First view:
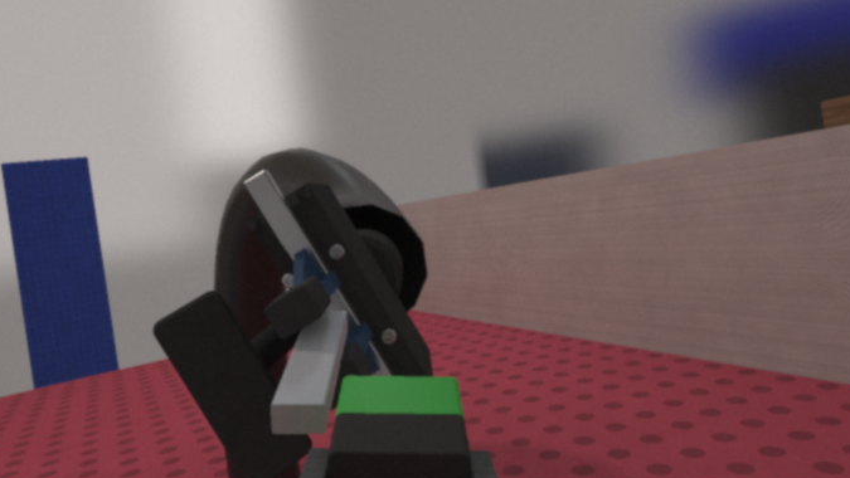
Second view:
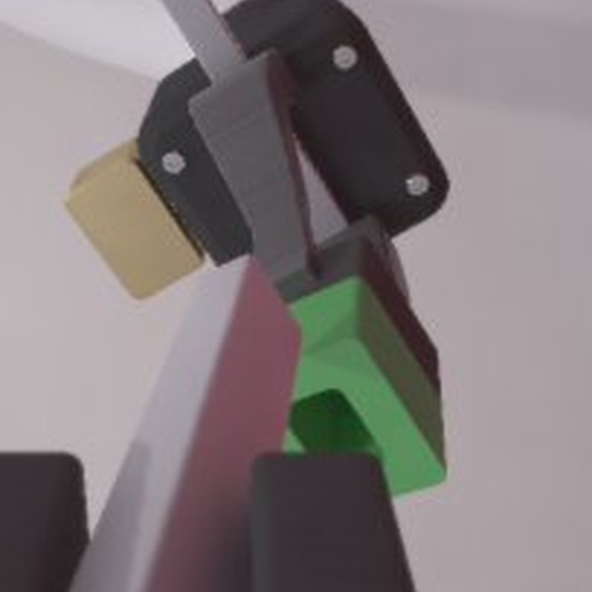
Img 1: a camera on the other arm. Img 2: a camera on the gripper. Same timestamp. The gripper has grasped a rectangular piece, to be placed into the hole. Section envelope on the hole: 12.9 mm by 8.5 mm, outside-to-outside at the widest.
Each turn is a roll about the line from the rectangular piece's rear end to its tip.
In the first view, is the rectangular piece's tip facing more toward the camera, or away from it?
Toward
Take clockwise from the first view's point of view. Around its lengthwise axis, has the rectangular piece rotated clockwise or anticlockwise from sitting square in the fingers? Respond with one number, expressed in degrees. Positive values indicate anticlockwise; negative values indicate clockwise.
-32
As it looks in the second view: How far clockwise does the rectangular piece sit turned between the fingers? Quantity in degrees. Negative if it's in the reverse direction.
-32
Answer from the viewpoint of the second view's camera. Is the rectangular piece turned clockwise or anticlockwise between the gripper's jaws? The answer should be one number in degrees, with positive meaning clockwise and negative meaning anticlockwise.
-32
